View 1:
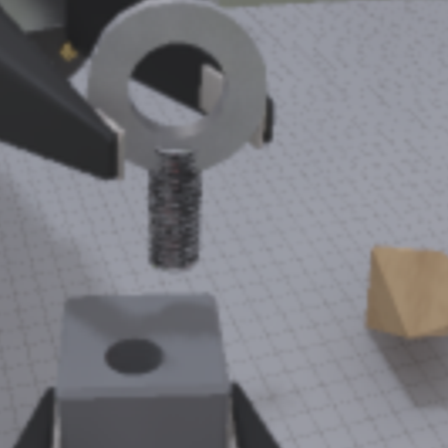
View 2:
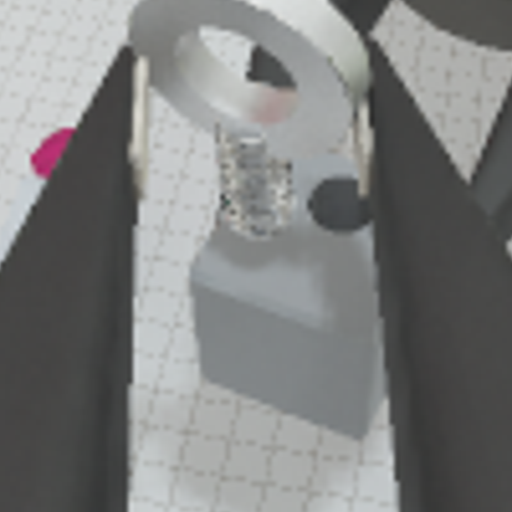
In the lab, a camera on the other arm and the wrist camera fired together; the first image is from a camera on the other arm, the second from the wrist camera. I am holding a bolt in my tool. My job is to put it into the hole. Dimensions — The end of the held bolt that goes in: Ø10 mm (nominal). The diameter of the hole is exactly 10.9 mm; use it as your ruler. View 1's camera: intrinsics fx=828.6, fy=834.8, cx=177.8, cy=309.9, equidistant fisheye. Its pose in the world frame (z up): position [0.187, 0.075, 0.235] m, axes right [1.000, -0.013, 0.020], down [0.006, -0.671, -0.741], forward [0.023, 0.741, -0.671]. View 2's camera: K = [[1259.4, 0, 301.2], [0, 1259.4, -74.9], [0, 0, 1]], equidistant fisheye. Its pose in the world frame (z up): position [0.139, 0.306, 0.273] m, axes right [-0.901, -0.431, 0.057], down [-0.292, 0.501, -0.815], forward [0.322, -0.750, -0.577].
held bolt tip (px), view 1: [173, 260]
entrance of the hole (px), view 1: [134, 356]
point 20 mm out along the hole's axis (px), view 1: [131, 261]
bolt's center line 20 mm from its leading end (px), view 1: [175, 160]
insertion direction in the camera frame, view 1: [0.00, 0.82, 0.57]
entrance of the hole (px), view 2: [342, 204]
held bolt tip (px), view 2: [259, 210]
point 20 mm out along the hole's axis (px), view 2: [348, 124]
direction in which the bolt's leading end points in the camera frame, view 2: [0.02, 0.72, 0.70]
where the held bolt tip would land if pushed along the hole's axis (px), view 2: [260, 254]
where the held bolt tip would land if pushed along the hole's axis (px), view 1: [173, 312]
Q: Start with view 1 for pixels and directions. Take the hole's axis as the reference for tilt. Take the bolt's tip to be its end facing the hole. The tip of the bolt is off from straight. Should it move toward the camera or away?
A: away
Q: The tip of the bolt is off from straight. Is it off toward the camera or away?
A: toward
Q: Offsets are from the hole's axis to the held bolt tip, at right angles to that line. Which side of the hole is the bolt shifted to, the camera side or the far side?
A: The far side, 14 mm.
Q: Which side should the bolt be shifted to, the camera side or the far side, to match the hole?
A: The camera side, 14 mm.
